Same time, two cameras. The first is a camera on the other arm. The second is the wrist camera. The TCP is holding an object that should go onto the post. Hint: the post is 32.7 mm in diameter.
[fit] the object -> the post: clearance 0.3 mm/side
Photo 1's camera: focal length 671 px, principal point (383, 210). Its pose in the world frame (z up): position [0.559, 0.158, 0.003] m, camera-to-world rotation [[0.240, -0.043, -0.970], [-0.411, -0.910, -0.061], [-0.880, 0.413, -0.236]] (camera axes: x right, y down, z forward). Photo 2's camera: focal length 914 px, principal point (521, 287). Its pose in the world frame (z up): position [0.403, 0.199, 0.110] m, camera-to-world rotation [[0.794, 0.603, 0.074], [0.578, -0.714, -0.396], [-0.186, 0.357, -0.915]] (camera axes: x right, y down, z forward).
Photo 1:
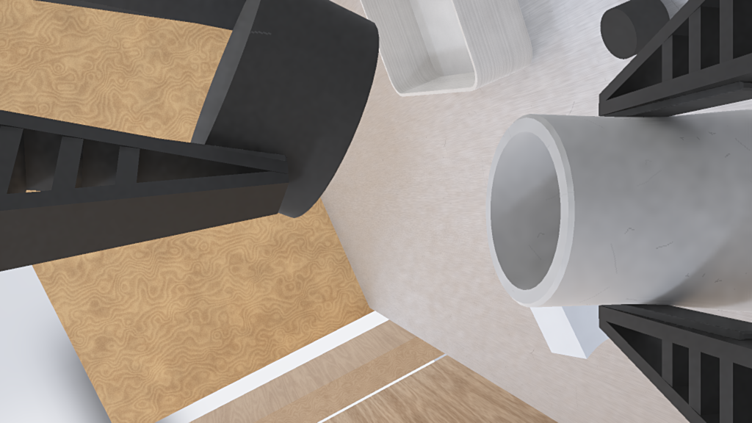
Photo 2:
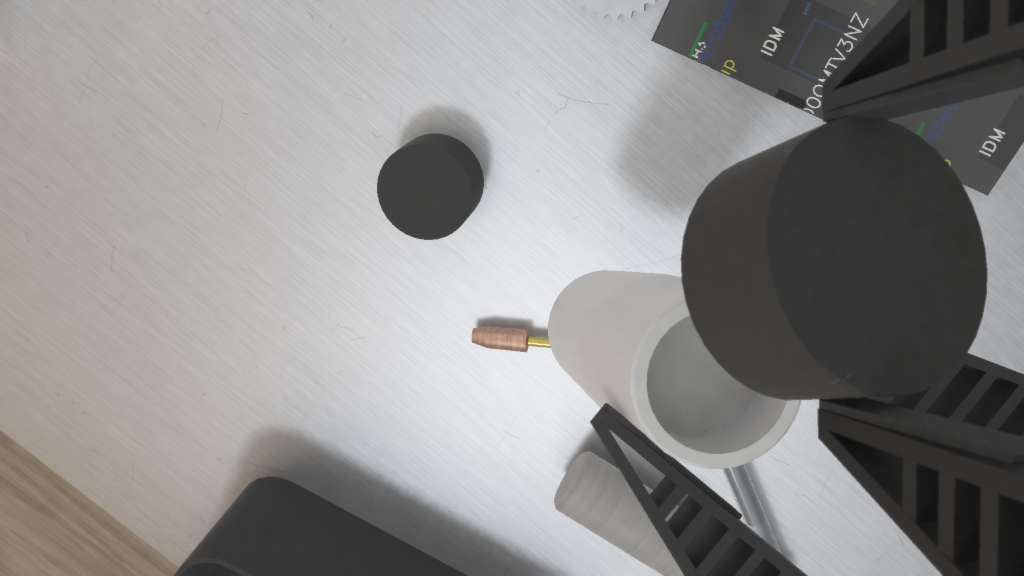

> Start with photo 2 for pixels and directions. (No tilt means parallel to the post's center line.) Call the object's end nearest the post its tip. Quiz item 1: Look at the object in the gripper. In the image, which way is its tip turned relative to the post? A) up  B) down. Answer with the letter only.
B

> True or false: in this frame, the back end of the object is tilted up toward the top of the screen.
True

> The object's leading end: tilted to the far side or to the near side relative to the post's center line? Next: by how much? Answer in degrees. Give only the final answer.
16° to the near side

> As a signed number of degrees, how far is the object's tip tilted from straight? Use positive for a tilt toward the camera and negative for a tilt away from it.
+16°
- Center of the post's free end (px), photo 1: (521, 210)
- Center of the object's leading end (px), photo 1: (329, 120)
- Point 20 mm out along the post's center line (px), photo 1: (408, 210)
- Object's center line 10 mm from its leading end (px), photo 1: (276, 97)
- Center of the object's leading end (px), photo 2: (785, 276)
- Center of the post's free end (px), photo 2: (718, 381)
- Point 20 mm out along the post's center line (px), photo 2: (753, 397)
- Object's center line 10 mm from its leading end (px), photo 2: (831, 265)
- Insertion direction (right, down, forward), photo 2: [-0.07, -0.03, 1.00]
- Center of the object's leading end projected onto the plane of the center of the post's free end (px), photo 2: (724, 273)
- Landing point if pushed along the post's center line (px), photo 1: (493, 125)

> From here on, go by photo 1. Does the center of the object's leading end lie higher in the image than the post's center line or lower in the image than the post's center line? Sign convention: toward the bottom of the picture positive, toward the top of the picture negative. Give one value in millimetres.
-15

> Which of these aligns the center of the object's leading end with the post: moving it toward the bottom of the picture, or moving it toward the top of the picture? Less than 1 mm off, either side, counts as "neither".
Down
